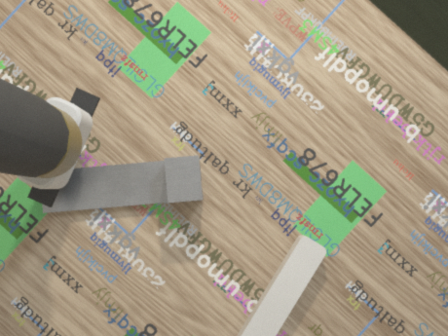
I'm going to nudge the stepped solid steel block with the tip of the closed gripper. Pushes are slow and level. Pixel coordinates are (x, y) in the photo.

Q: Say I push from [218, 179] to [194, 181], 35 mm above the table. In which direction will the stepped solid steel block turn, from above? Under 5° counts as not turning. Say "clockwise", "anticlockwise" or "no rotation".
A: no rotation
